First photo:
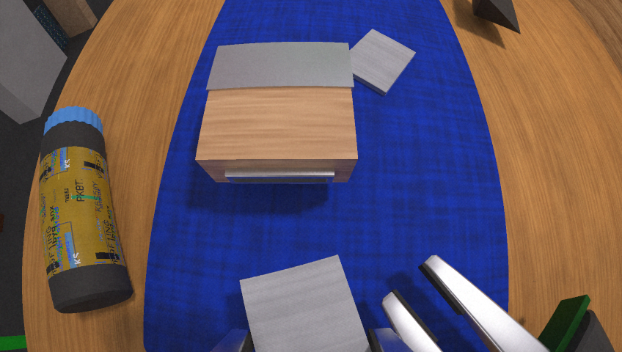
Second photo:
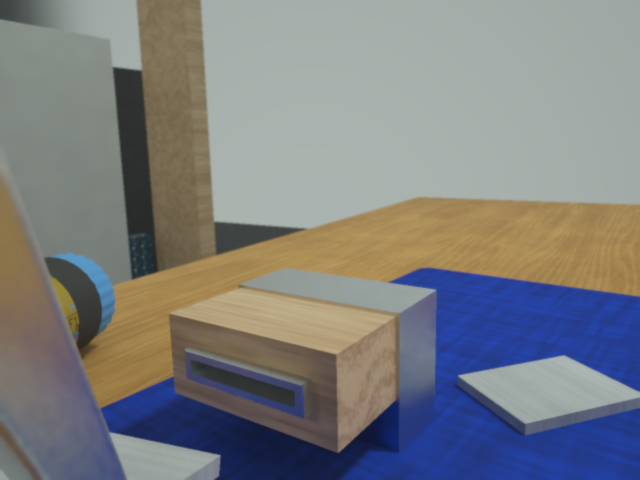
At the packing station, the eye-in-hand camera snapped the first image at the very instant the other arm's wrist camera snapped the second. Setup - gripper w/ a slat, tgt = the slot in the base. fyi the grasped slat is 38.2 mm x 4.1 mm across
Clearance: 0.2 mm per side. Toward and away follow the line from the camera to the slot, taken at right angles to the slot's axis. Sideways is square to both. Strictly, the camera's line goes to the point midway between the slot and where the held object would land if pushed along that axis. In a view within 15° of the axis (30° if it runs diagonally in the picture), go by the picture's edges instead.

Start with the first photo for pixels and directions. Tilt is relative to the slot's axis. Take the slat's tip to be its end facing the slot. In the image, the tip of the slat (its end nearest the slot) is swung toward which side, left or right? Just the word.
left
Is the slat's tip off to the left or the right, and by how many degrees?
The left, 14°
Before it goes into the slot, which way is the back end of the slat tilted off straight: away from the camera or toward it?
The back end is tilted 16° toward the camera.
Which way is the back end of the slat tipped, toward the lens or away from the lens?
Toward the lens
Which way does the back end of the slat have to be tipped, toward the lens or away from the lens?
Away from the lens
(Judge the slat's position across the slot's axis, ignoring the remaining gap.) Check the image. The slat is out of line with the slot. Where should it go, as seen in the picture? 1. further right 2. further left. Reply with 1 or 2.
2
